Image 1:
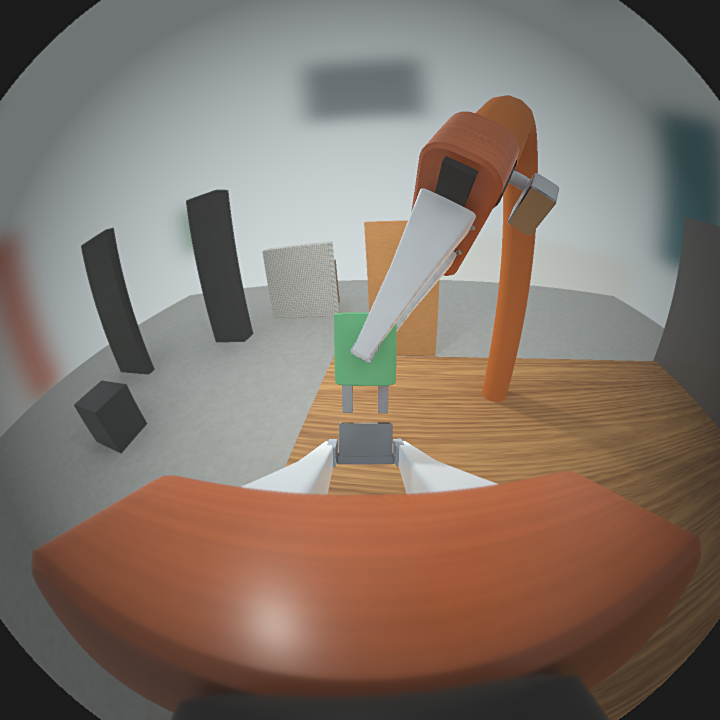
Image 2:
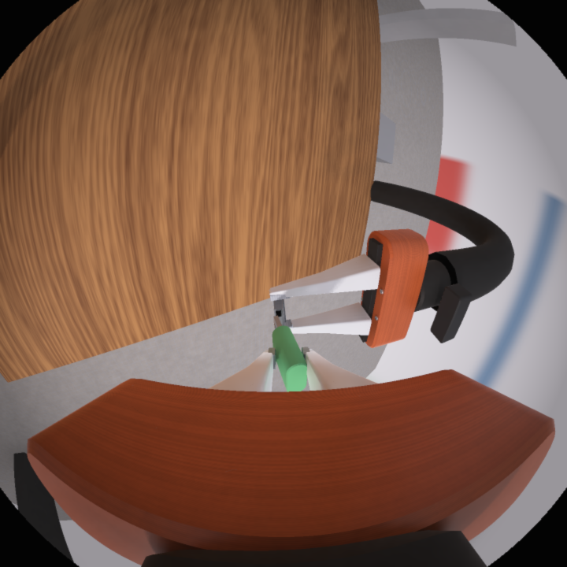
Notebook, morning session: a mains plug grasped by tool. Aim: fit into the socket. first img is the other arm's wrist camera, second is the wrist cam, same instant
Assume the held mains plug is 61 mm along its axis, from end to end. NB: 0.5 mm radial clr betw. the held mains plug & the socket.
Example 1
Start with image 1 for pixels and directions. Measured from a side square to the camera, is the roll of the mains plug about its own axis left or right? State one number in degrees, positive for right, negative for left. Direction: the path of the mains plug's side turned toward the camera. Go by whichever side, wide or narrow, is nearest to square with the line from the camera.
-3
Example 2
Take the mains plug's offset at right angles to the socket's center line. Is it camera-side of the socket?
No.
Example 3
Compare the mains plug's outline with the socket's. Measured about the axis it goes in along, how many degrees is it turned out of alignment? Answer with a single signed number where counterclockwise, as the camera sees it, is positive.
-4 degrees
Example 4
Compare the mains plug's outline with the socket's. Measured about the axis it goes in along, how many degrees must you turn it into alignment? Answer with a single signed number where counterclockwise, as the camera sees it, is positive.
+4 degrees
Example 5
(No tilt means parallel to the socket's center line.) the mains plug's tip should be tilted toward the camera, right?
yes
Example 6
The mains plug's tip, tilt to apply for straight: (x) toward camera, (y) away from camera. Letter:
x
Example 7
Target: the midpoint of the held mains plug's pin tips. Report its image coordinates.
(365, 412)
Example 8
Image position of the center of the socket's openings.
(365, 423)
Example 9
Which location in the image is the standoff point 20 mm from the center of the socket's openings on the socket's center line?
(365, 390)
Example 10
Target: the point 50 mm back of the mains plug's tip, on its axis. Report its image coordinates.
(365, 331)
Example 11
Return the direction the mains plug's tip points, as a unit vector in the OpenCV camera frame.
[0.00, 0.99, 0.14]
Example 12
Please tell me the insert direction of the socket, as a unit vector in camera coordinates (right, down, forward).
[0.00, 0.99, -0.12]
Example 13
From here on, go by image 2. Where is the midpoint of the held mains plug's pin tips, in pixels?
(276, 327)
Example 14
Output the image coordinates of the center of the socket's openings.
(279, 322)
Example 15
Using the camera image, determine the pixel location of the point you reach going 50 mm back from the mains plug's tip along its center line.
(292, 368)
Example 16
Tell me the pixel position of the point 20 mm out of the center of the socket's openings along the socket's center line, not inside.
(279, 337)
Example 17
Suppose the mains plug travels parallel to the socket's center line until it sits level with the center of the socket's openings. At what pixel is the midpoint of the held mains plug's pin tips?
(276, 323)
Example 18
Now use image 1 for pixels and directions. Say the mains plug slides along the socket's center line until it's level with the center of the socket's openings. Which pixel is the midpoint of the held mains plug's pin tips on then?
(365, 422)
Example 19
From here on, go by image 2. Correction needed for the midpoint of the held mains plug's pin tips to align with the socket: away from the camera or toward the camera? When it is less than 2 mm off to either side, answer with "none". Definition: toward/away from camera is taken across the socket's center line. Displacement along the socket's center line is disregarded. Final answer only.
none
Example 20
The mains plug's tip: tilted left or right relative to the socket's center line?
Left
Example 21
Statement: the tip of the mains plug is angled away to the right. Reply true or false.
false
